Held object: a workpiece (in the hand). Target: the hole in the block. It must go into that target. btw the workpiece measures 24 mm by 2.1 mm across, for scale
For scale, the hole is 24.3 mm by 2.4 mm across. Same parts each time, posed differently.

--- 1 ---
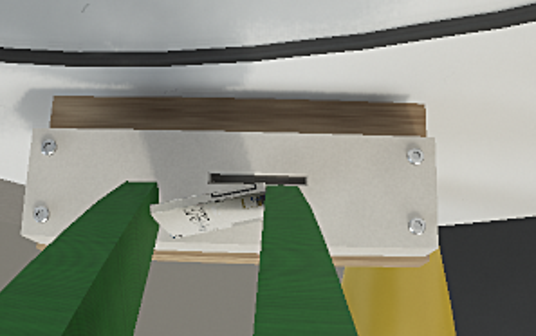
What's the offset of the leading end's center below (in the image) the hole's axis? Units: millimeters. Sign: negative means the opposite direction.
12
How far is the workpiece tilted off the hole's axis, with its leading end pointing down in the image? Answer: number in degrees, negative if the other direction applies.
0
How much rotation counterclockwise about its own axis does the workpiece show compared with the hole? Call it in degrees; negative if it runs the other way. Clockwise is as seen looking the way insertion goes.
13
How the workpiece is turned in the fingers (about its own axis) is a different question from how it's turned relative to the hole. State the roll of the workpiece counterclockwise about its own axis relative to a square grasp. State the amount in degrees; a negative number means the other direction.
13

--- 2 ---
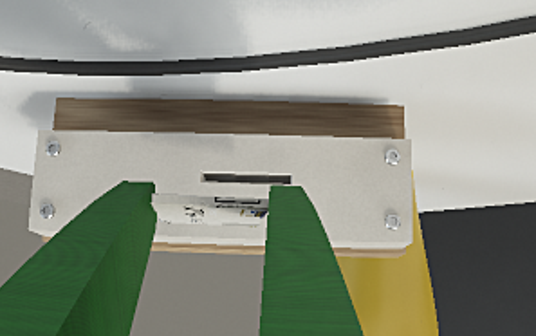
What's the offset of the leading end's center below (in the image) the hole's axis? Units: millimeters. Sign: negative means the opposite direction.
14
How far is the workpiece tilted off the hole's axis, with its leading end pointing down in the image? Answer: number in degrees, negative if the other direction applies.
-1
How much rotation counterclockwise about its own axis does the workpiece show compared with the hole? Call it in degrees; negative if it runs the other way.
0
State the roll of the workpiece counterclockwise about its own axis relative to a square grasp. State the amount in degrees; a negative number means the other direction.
0

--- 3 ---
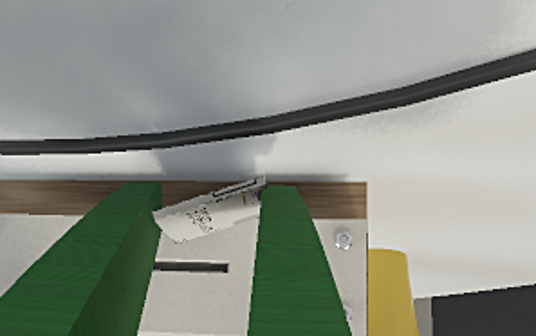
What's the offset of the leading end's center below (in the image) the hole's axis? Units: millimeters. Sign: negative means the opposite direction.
-10
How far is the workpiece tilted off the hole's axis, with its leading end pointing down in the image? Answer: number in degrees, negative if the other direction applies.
-5
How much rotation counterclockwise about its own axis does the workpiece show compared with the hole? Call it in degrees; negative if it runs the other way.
20
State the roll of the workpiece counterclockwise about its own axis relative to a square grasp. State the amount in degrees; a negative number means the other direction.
20

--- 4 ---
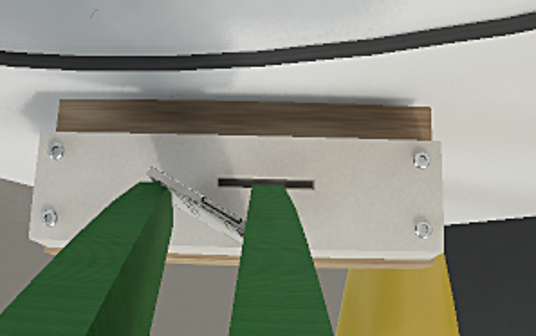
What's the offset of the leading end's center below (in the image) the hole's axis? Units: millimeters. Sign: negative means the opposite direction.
11
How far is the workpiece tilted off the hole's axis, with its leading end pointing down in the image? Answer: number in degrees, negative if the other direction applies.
0
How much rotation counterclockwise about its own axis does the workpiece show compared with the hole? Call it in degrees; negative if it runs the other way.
-29
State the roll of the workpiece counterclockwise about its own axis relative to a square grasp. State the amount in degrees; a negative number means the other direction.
-29
